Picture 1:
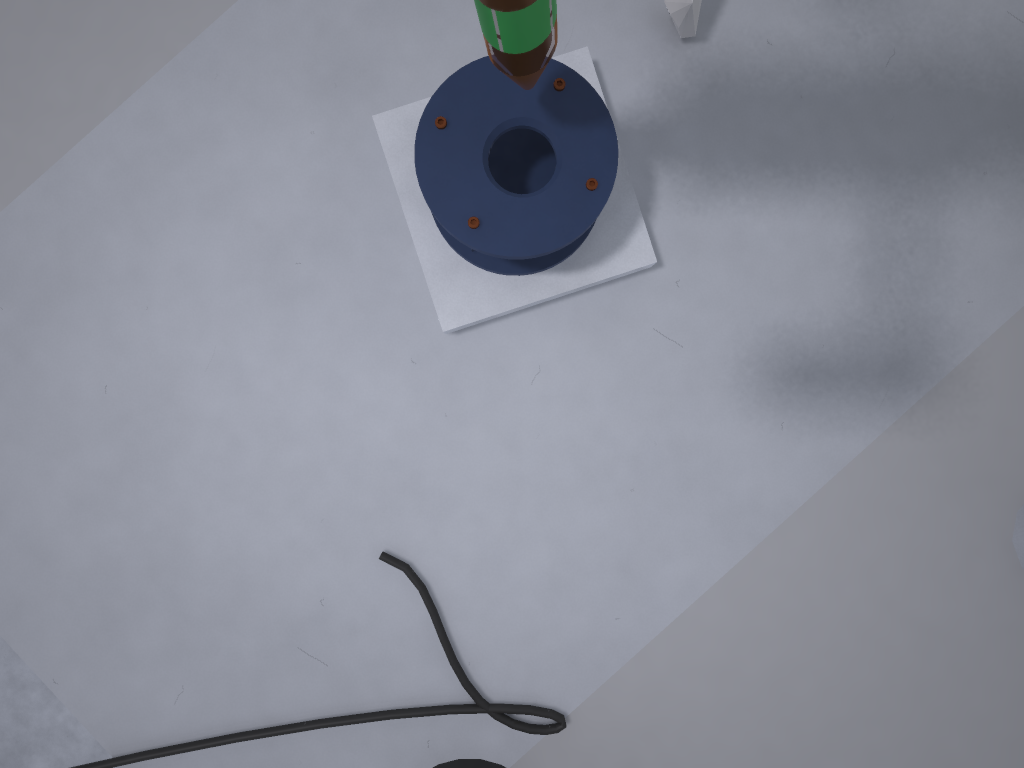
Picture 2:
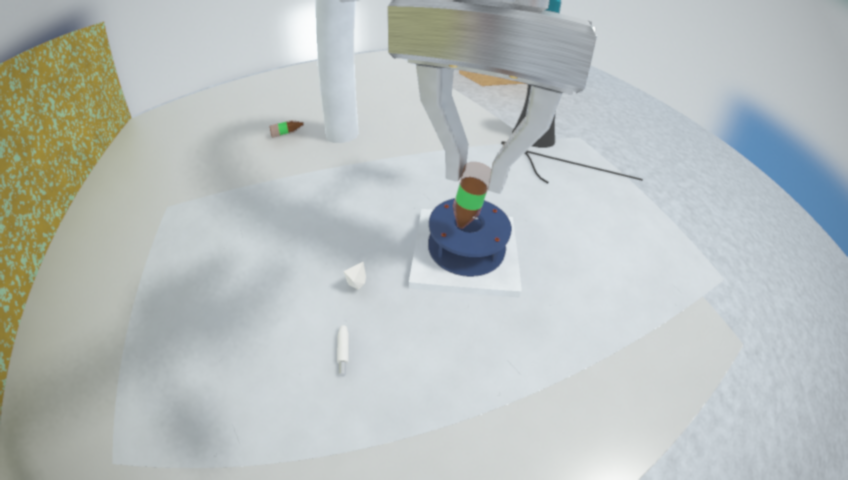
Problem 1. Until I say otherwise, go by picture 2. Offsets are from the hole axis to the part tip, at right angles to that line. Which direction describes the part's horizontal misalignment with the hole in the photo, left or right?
Left

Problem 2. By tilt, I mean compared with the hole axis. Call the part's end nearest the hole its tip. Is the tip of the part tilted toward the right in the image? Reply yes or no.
no

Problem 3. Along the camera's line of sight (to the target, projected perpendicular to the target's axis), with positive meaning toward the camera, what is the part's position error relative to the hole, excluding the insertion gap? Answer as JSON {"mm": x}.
{"mm": 19.4}

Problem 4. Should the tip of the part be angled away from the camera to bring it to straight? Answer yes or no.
no
